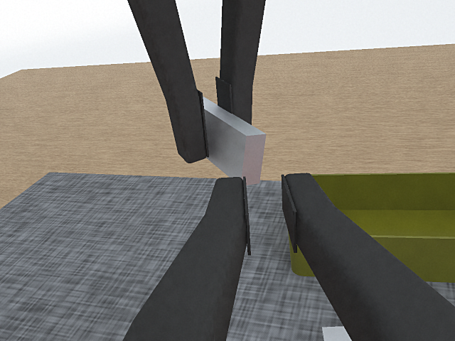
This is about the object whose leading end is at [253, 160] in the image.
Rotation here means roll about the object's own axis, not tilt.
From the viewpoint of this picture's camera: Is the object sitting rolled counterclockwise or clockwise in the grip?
Clockwise

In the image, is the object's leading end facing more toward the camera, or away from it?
Toward

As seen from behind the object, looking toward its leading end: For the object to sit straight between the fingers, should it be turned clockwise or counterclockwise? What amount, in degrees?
12° clockwise
